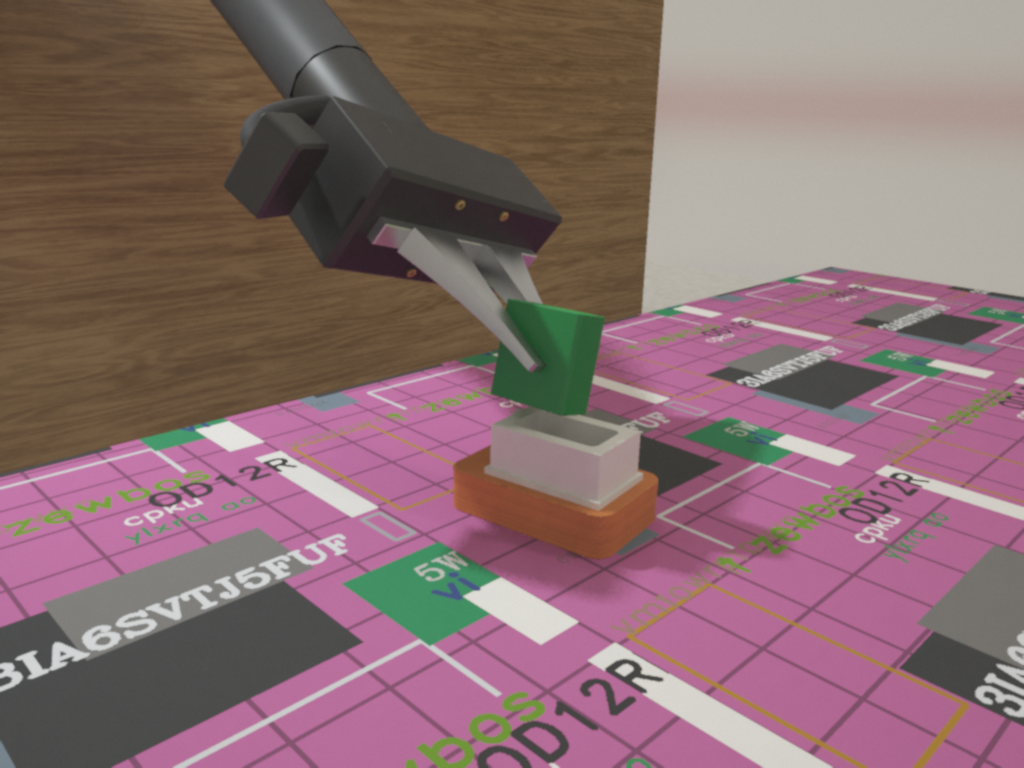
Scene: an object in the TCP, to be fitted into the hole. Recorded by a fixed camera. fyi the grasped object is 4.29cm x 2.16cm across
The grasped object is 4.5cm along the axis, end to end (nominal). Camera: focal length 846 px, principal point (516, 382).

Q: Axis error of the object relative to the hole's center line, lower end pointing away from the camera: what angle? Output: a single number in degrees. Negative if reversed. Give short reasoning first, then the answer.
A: If it were straight, the object would be seen about 70° from end-on
It's seen about 81° from end-on
Its top leans 81 - 70 = 11° away from the camera, so its lower end points towards the camera
Final answer: -11
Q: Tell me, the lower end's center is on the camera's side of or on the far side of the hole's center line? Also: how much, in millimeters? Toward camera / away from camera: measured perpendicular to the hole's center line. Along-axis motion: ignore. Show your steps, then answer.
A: Lower end at (537, 404), hole at (565, 427)
Gap along the axis ≈ 6.3 mm
Pushed straight in, it lands at (537, 416)
Its miss has a component of 9.9 px away from the camera
Scale that way ≈ 0.78 px/mm
Offset = 9.9 / 0.78 = 12.7 mm
Final answer: Far side, 12.7 mm
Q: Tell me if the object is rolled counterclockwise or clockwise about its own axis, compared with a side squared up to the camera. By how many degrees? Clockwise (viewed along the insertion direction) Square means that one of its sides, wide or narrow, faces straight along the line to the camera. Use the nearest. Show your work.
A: Across its lower end, its midline runs from (502, 393) to (575, 415)
Square to the camera, that would run from (492, 395) to (583, 412)
So it's rolled about 34° clockwise
Final answer: Clockwise, 34°
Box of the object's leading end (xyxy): [488, 393, 588, 416]
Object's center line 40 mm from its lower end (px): (553, 319)
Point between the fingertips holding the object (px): (556, 369)
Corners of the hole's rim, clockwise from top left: (510, 423), (539, 410), (621, 431), (594, 447)
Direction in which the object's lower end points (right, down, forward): [-0.18, 0.97, 0.13]
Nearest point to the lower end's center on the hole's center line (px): (566, 414)
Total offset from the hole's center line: 18.2 mm
